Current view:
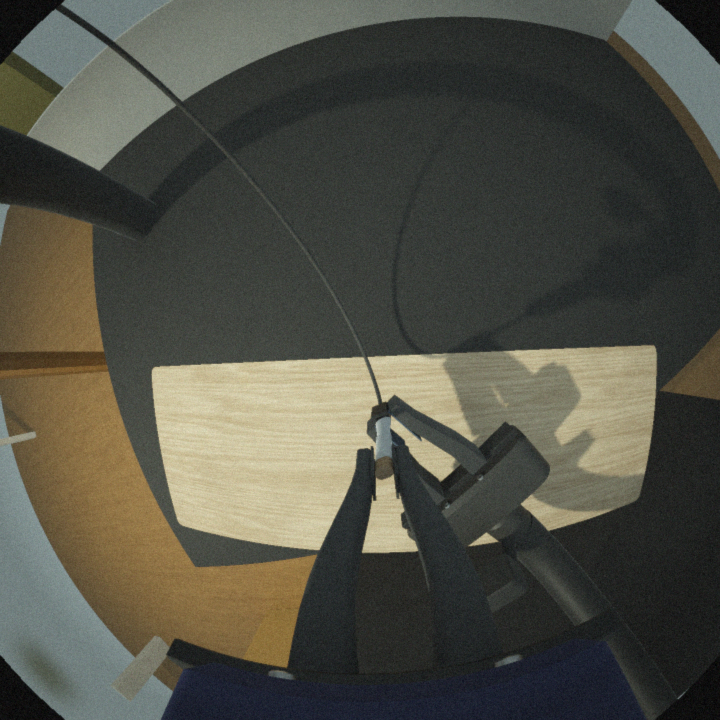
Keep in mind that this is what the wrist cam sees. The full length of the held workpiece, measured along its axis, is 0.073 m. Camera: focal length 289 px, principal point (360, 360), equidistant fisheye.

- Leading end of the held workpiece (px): (383, 419)
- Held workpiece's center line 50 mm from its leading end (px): (383, 450)
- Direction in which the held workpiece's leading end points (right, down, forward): [0.07, -0.12, 0.99]
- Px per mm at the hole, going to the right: 1.5
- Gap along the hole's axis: 0.1 mm
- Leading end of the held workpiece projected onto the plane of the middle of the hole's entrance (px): (383, 419)
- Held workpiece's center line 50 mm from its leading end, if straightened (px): (383, 450)
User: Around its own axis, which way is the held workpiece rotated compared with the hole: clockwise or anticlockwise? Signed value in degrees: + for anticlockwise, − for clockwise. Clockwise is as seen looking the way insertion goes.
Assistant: 0
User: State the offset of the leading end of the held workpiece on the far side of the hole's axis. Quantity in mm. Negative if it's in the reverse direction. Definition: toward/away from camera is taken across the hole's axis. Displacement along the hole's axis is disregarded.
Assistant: 0.1
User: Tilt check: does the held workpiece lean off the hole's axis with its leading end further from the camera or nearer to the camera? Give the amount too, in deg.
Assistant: 0 deg
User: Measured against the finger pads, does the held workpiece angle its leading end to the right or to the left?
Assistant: Right
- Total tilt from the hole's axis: 0 deg
